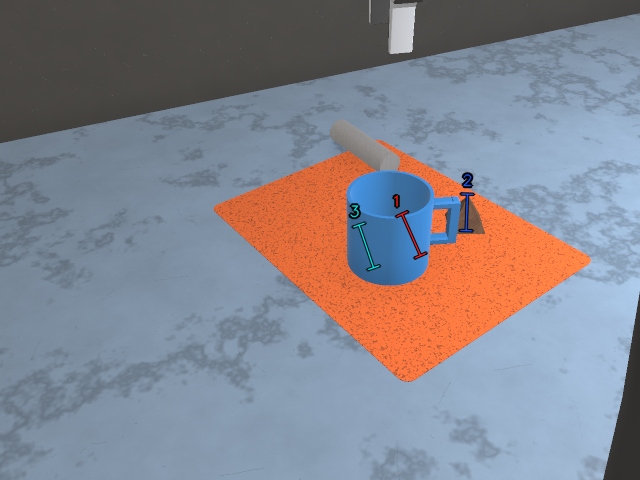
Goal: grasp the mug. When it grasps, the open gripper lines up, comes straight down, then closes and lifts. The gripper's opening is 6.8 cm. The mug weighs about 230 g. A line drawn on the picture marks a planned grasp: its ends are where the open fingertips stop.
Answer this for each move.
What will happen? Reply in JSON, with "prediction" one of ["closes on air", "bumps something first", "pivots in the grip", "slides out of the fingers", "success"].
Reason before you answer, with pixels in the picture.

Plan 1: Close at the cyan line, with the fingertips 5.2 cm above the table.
Open fingertips: (359, 225) and (373, 267)
Way in: a finger hits the mug at (349, 199).
Answer: {"prediction": "bumps something first"}
